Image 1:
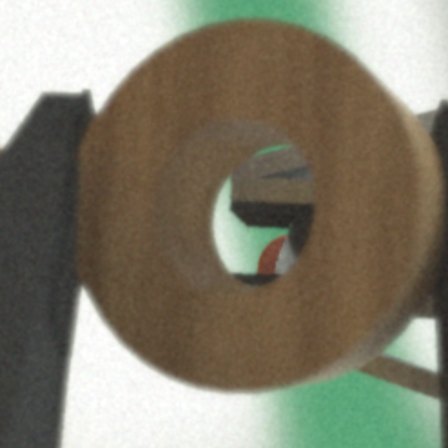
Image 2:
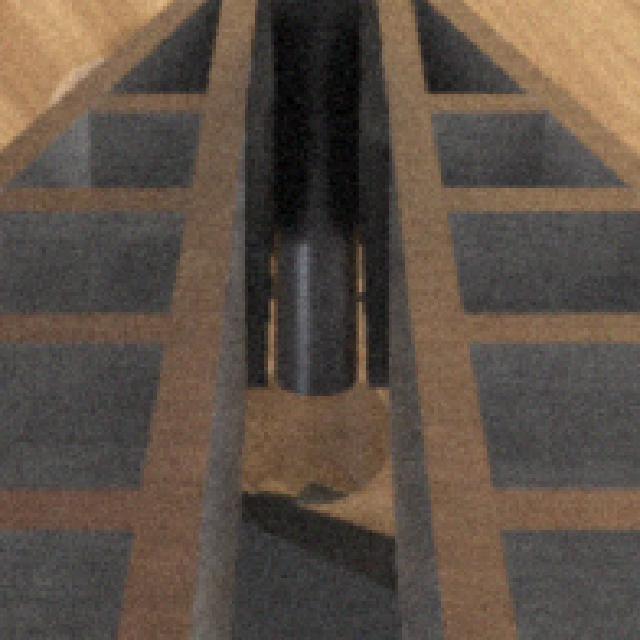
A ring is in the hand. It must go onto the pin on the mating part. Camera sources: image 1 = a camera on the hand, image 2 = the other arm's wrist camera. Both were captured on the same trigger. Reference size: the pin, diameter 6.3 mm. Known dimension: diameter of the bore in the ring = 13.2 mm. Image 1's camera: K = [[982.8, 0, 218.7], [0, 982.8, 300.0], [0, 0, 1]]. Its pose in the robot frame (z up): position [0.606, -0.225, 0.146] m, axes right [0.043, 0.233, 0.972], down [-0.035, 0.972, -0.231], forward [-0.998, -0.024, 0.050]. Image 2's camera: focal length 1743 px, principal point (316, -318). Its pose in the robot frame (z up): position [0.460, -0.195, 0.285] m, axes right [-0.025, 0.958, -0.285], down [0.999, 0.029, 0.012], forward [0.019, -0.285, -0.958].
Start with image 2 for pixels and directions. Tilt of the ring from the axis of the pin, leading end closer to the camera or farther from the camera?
closer
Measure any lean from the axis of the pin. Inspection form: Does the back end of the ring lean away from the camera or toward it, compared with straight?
The back end leans 21° away from the camera.
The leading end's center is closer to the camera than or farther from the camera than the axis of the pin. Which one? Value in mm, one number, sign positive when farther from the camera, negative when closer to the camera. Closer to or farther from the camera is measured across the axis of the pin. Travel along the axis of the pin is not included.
3.7
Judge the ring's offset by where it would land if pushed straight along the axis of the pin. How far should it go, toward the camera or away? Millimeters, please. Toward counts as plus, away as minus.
+3.7 mm
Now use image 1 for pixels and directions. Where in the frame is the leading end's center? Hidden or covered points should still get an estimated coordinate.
(284, 221)
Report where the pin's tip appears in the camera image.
(322, 237)
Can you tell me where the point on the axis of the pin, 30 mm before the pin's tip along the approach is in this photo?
(354, 199)
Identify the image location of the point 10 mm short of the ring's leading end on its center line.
(242, 209)
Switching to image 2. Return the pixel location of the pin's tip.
(316, 375)
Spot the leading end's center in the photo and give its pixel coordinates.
(307, 432)
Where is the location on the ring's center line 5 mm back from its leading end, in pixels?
(308, 476)
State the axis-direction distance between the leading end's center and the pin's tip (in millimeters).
6.5
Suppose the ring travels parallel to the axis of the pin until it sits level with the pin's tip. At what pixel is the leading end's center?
(307, 351)
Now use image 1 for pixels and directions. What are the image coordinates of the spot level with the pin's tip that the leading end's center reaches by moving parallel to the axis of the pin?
(282, 228)
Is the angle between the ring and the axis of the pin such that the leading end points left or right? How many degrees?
21° right
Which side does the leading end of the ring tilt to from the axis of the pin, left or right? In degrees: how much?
21° right
